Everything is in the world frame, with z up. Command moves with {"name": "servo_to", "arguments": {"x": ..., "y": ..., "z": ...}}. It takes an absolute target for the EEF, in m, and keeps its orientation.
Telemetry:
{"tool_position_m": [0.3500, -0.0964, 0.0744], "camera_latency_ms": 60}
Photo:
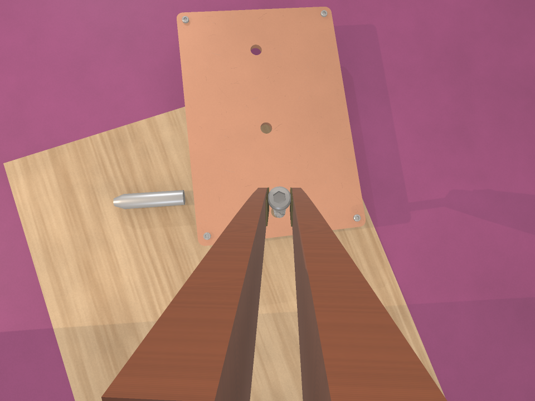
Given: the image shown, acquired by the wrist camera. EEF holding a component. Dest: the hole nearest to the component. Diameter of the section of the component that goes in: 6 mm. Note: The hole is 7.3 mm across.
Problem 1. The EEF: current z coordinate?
0.0744 m
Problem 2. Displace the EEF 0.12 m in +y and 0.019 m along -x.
{"name": "servo_to", "arguments": {"x": 0.3310, "y": 0.0236, "z": 0.0744}}
